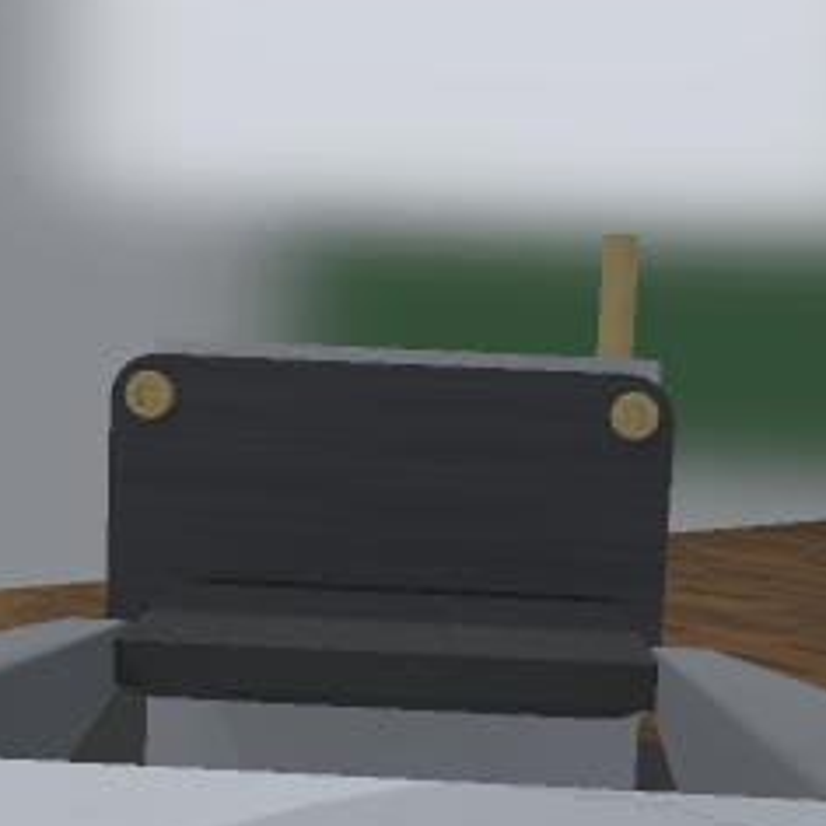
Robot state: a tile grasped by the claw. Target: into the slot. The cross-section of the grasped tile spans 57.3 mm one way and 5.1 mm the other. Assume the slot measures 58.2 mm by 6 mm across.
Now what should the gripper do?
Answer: It's lined up and straight, so push it straight in.
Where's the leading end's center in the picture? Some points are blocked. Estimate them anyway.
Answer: (401, 612)
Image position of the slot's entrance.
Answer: (405, 609)
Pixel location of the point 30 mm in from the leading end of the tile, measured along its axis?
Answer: (387, 660)
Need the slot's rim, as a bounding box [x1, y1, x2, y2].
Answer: [190, 576, 623, 642]
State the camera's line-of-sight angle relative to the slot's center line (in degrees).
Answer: 10°
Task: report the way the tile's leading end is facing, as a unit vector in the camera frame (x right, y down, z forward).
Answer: [0.03, -0.10, 0.99]
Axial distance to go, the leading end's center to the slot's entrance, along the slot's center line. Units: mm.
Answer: Can't tell exactly when looking along the axis: roughly 0 to 6 mm. A look from the side would help.
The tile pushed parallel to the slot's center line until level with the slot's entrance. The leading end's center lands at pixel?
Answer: (402, 609)
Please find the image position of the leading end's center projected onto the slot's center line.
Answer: (404, 612)
